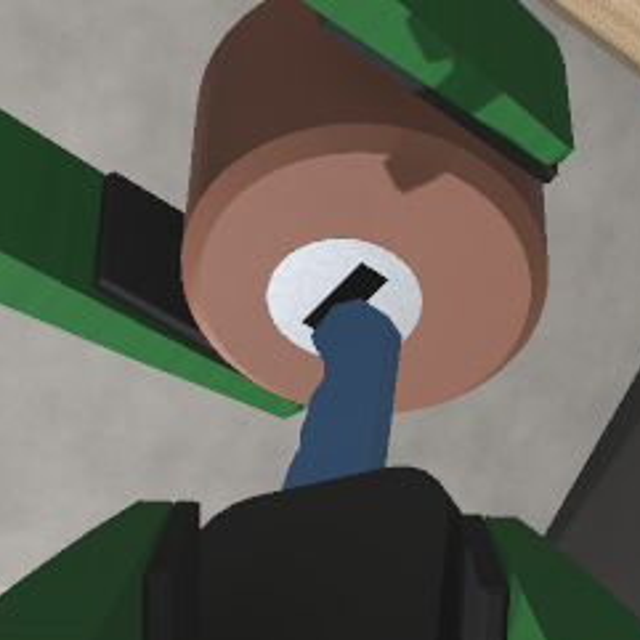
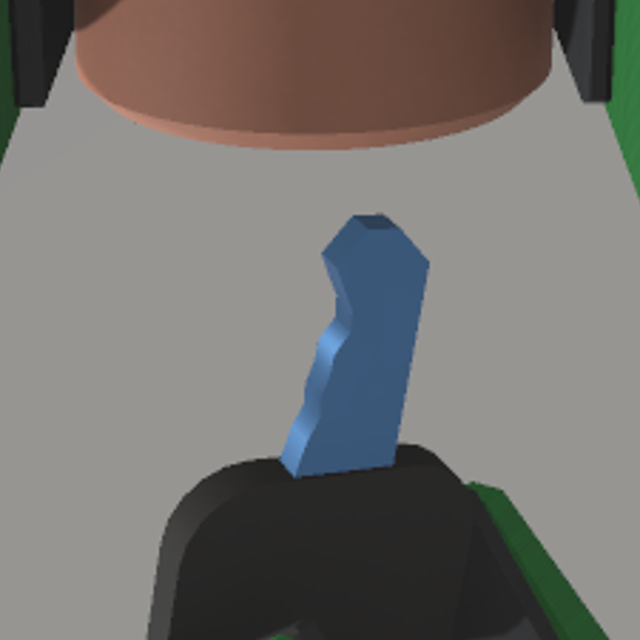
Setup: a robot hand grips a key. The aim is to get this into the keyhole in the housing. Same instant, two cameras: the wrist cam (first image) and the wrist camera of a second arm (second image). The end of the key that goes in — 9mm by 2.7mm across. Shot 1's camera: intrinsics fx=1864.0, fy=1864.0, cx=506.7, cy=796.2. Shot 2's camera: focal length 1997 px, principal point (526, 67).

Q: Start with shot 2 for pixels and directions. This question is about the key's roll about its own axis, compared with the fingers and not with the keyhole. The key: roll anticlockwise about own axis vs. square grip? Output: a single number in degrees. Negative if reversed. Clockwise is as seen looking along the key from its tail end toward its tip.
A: 29

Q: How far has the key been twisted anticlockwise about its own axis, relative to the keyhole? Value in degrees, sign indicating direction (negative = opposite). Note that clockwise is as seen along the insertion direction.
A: -25

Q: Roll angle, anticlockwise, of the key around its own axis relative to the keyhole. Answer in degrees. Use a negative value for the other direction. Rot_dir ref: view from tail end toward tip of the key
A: -25
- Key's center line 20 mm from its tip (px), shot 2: (335, 457)

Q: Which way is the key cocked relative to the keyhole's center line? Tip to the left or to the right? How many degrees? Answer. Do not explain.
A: 9° right
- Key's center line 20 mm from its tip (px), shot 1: (329, 489)
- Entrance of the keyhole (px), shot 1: (344, 300)
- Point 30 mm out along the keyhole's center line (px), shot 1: (338, 531)
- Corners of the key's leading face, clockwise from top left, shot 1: (334, 305), (360, 298), (374, 318), (348, 324)
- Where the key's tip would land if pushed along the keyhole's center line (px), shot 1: (356, 240)
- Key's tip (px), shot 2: (376, 221)

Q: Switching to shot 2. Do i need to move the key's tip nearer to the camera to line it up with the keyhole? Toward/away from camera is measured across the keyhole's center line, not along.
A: No
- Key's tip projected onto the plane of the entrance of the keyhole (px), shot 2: (376, 98)
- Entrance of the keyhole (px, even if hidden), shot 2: (289, 84)

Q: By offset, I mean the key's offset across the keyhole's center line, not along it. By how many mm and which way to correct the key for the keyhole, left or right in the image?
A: 6 mm left
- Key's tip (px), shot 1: (354, 311)
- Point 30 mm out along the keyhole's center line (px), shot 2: (293, 442)
